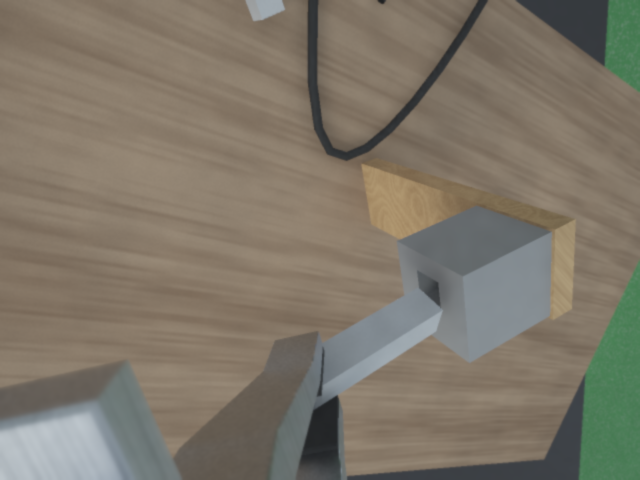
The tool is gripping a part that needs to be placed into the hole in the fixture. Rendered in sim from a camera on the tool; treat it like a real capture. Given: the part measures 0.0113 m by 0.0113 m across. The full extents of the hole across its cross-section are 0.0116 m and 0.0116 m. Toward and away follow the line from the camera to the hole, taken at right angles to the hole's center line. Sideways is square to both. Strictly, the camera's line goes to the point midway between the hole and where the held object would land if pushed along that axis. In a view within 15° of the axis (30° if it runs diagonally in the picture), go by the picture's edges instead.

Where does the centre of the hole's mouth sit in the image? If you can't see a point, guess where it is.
(428, 289)
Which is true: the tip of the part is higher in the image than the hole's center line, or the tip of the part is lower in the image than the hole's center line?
lower
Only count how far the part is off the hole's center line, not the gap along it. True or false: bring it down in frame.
False
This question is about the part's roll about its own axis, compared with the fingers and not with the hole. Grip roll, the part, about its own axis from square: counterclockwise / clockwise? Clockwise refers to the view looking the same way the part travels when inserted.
clockwise
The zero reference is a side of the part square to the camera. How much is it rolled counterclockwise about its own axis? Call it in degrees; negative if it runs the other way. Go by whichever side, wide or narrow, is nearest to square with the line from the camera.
25.2
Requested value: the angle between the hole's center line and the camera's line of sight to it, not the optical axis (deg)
61.1
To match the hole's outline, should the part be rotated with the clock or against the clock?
against
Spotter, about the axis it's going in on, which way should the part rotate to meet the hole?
Counterclockwise
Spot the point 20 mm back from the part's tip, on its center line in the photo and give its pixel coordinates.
(381, 337)
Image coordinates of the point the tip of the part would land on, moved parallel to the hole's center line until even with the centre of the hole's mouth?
(446, 299)
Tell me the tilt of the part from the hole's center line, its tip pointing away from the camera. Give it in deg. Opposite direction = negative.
4.6
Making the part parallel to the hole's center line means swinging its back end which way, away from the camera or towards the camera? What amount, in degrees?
4.6° away
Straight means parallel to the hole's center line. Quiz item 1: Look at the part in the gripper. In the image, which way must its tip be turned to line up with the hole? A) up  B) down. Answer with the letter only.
B
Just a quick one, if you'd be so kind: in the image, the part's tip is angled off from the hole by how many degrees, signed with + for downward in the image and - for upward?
-3.4°
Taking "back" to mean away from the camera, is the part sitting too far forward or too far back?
too far forward
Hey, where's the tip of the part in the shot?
(427, 308)
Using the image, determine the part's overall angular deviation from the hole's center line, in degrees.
5.8
